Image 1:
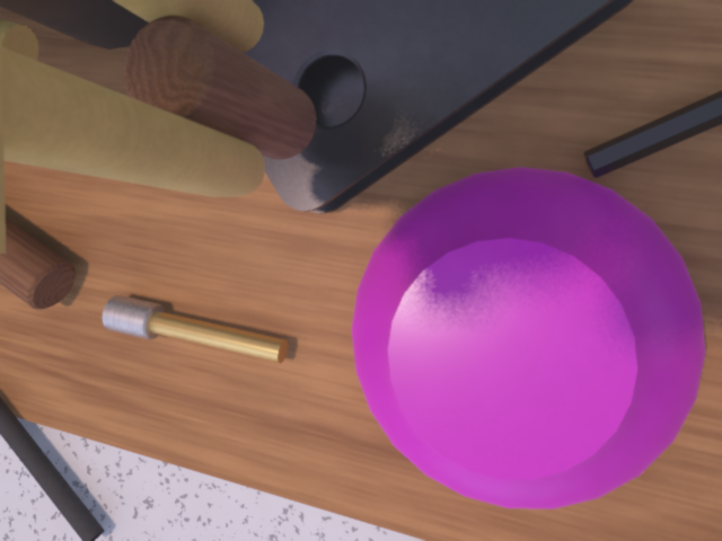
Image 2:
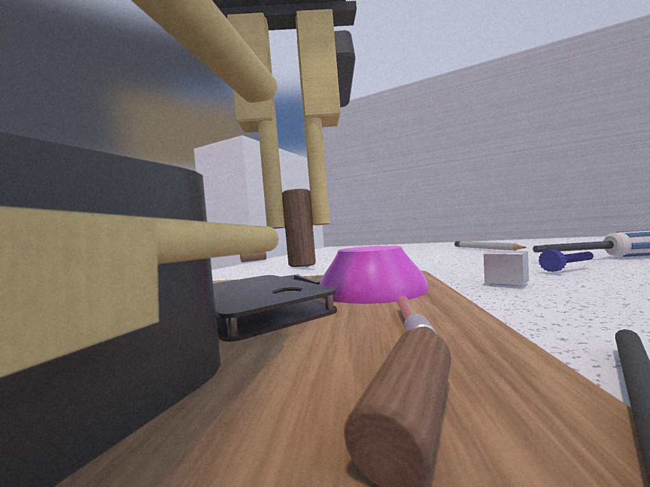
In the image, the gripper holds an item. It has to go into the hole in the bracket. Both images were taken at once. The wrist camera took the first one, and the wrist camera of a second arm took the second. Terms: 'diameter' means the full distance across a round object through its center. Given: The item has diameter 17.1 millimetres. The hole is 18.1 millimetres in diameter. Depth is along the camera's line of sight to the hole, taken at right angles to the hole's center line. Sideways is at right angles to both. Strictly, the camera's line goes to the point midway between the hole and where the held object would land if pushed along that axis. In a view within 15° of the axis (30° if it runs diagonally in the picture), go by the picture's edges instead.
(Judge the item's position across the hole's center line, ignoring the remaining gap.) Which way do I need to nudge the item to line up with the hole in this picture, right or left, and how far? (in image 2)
Left, 10.7 mm
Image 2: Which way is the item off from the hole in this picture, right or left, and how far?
Right, 10.7 mm
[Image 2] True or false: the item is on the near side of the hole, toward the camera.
True
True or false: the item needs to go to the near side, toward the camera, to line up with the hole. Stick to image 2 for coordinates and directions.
False
